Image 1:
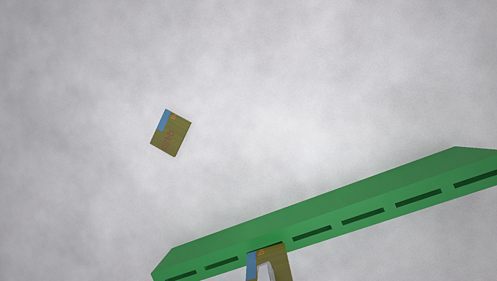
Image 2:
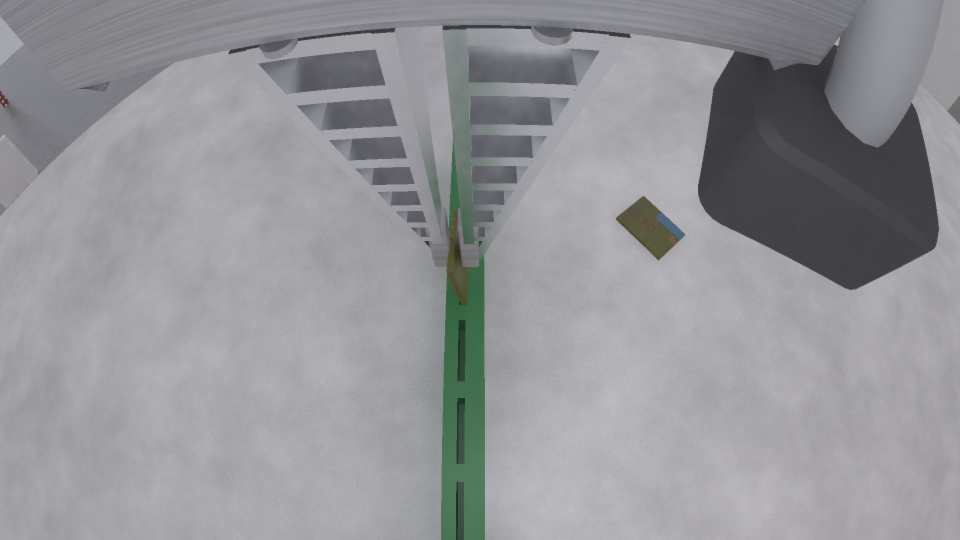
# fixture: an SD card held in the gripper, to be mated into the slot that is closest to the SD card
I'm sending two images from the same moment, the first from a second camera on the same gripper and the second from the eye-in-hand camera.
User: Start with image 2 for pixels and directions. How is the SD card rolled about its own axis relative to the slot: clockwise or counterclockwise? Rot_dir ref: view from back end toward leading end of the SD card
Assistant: Clockwise
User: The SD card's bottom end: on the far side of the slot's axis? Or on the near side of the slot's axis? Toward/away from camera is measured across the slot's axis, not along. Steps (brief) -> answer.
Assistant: Image 2: leading end at (466, 277), slot at (462, 277)
Image 1: leading end at (266, 249), slot at (264, 249)
Let g be the gap along the axis, d the offset away from image 2's camera, and s the offset to the right in image 2
s ≈ 1.4 mm
In image 2 it looks -0.3 mm out along the axis: 0.44 g + 0.9 d - 0.01 s = -0.3
In image 1 it looks 0.8 mm across the axis (right is positive): -0.87 d - 0.5 s = 0.8
Solving: g = 2.9 mm, d = -1.7 mm
Final answer: Near side
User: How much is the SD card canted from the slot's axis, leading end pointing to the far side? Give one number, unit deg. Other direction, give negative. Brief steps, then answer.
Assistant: If it were straight, the SD card would be seen about 26° from end-on
It's seen about 25° from end-on
Its back end leans 26 - 25 = 1° to the near side, so its leading end points to the far side
Final answer: 1
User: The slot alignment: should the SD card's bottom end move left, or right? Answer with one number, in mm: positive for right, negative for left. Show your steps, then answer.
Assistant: Leading end at (466, 277), slot at (462, 277)
Gap along the axis ≈ 2.9 mm
Pushed straight in, it lands at (466, 280)
Its miss has a component of 3.3 px right
Scale that way ≈ 2.44 px/mm
Offset = 3.3 / 2.44 = 1.4 mm
Final answer: -1.4
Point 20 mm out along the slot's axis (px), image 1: (263, 275)
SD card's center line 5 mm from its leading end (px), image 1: (266, 255)
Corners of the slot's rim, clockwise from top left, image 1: (246, 252), (281, 240), (283, 245), (247, 256)
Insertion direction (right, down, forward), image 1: [0.12, -0.05, 0.99]
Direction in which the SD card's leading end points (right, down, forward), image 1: [0.04, -0.15, 0.99]
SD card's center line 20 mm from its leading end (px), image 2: (458, 255)
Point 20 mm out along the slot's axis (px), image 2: (461, 253)
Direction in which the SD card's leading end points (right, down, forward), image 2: [0.12, 0.42, 0.90]
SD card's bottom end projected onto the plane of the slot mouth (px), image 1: (266, 246)
